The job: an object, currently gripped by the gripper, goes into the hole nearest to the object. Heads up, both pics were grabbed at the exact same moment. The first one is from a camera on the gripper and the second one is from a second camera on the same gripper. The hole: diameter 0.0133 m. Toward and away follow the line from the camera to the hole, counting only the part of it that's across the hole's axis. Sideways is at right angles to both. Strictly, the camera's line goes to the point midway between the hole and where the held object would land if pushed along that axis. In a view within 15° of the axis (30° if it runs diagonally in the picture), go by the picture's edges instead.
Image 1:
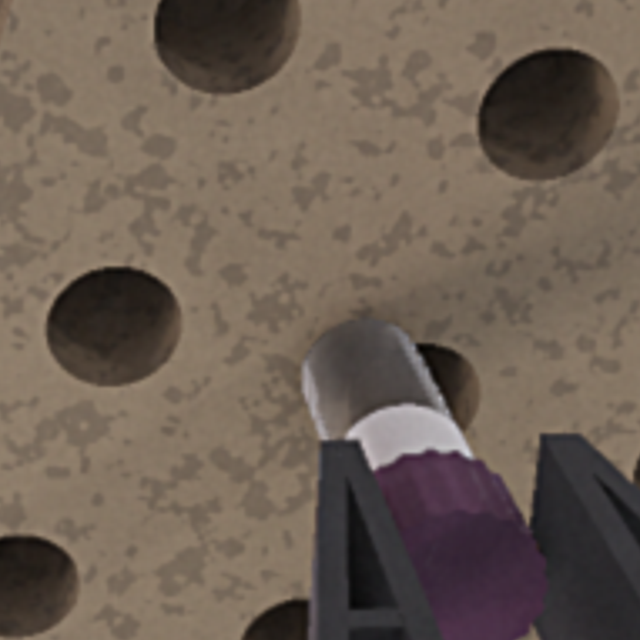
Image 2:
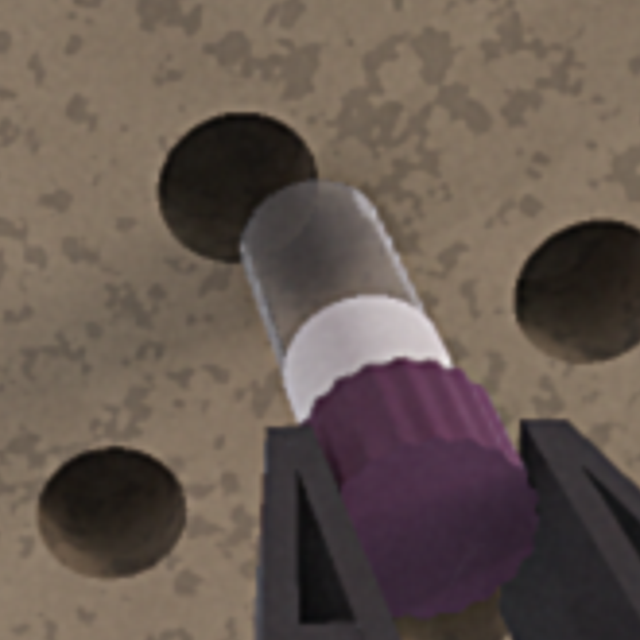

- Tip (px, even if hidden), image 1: [359, 369]
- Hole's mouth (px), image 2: [237, 188]
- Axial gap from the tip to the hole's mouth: 0.6 mm
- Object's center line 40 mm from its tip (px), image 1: [448, 573]
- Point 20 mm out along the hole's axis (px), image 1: [466, 511]
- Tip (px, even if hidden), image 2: [309, 239]
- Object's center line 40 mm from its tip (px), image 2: [421, 507]
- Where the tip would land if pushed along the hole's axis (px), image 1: [358, 366]
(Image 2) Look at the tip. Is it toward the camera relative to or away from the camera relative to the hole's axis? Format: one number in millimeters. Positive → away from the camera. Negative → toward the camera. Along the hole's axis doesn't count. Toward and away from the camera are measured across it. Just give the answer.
6.3
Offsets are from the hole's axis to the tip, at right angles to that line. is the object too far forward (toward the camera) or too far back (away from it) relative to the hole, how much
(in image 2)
too far back, 6.3 mm
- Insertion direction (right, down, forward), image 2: [-0.01, -0.42, 0.91]
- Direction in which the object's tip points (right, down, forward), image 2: [-0.05, -0.50, 0.86]
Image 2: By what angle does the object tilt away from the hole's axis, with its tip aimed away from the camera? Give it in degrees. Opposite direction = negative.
-6
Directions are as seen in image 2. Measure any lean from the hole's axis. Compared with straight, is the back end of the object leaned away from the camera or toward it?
Away from the camera
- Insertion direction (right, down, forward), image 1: [-0.07, -0.50, 0.86]
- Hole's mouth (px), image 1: [415, 401]
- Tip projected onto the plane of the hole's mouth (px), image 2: [308, 236]
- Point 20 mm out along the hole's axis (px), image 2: [272, 282]
